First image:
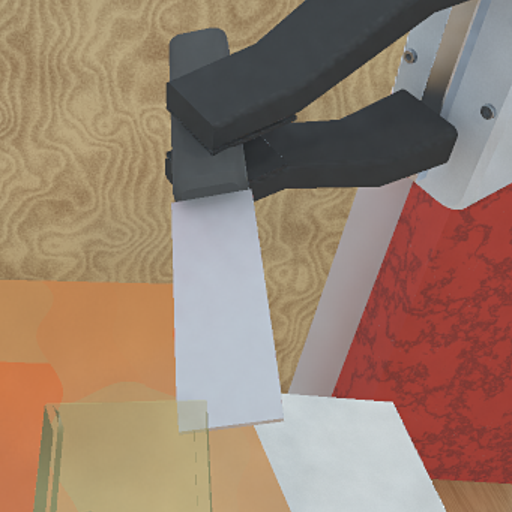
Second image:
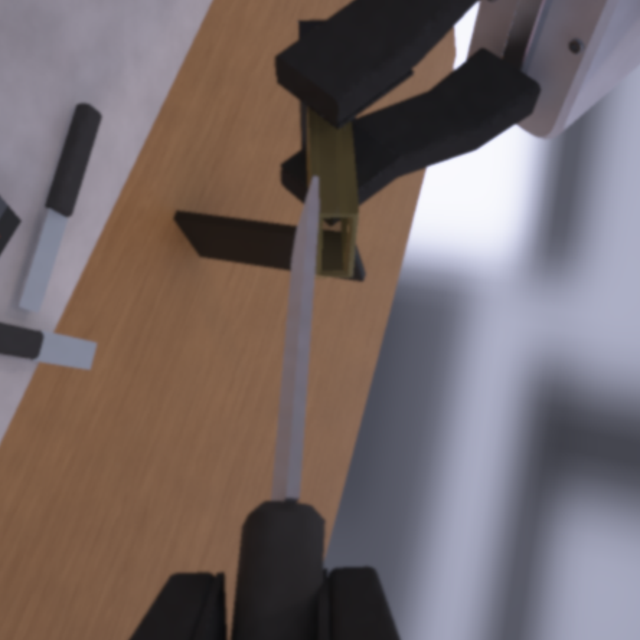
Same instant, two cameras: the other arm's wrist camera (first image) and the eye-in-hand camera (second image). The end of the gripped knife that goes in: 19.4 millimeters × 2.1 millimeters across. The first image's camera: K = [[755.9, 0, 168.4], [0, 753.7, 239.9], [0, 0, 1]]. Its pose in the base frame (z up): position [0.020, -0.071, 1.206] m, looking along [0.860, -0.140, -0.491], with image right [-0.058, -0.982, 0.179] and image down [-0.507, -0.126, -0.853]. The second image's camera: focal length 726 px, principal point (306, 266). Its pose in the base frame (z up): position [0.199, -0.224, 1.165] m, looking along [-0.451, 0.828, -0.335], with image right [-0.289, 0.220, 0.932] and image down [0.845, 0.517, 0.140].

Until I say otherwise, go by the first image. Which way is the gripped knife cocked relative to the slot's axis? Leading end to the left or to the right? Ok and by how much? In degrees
0 degrees
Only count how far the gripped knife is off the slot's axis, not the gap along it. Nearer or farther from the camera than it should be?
farther
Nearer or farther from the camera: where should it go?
nearer
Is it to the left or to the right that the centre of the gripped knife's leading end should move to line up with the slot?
left
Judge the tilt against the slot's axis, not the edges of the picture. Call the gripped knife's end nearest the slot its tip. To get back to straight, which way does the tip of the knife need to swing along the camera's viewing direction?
Away from the camera
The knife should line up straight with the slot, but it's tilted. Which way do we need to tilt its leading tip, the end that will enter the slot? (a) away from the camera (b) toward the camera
a
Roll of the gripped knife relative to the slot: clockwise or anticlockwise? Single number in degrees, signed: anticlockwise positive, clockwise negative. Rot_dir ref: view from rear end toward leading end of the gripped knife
-10
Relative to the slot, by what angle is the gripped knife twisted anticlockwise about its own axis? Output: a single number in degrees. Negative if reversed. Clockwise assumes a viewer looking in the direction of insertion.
-10
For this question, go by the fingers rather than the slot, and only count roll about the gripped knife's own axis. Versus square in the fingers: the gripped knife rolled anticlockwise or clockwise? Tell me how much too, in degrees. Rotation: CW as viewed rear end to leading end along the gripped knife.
13 degrees clockwise
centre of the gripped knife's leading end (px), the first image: (231, 426)
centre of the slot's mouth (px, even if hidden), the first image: (127, 414)
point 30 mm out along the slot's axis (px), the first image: (131, 277)
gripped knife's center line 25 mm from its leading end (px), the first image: (222, 319)
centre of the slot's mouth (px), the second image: (334, 248)
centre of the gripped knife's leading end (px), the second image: (307, 203)
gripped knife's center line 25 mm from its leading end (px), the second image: (299, 309)
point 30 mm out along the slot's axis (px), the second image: (342, 368)
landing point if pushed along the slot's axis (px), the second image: (307, 202)
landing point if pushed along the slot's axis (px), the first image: (231, 428)
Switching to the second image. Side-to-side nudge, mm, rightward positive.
5.4 mm
